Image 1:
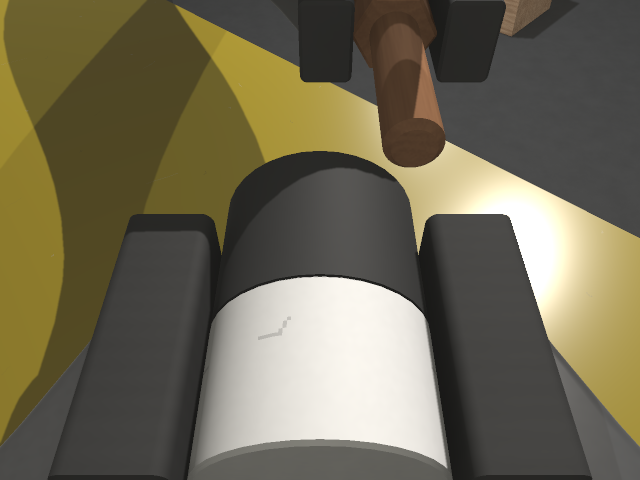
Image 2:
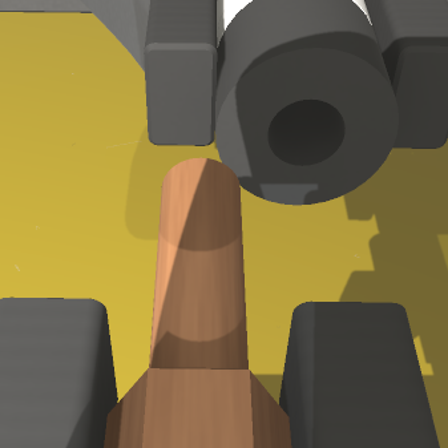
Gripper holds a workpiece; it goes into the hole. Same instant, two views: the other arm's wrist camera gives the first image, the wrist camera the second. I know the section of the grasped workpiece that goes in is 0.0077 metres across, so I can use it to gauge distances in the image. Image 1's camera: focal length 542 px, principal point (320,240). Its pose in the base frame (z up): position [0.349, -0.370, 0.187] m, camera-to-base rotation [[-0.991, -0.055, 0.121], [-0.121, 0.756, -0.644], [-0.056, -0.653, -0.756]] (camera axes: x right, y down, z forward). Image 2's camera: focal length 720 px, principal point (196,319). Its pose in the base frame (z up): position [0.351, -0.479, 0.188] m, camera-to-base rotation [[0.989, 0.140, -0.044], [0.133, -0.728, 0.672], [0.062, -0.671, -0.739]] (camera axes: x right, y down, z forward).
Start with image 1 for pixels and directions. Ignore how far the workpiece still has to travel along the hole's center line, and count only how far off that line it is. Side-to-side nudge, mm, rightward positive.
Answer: -11.5 mm

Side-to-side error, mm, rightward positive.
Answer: 11.5 mm

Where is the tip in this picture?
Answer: (414,149)

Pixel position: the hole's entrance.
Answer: (319,221)

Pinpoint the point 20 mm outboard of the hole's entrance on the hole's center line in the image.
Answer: (319,111)

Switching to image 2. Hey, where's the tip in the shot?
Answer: (201,184)

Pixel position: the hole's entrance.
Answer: (306,133)

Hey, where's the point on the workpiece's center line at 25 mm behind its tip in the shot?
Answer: (198,390)

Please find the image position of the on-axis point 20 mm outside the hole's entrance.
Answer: (326,259)

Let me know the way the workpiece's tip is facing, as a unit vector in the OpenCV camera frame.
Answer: [0.01, -0.74, 0.67]

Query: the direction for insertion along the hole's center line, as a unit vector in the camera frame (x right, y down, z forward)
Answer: [0.01, -0.74, 0.67]

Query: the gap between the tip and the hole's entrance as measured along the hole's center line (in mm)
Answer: 10.8 mm

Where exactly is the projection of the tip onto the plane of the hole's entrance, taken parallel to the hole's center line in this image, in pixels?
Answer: (201,122)

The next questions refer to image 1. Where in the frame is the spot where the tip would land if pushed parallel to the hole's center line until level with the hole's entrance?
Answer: (426,213)
